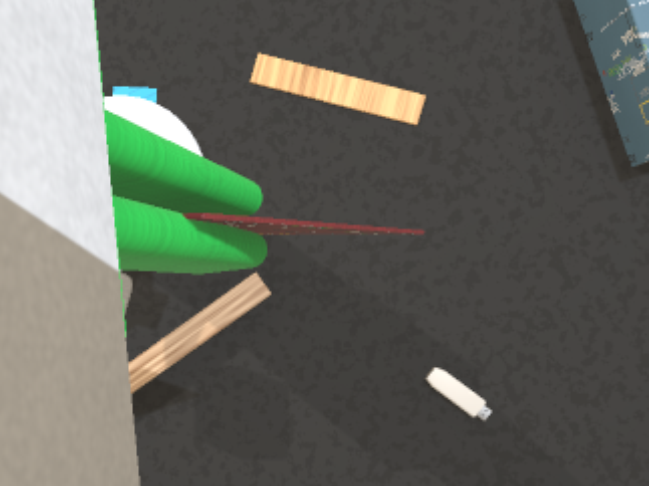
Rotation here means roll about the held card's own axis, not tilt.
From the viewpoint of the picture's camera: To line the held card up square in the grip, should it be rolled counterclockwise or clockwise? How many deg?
Counterclockwise, 8 degrees
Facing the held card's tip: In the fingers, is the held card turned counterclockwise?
Yes
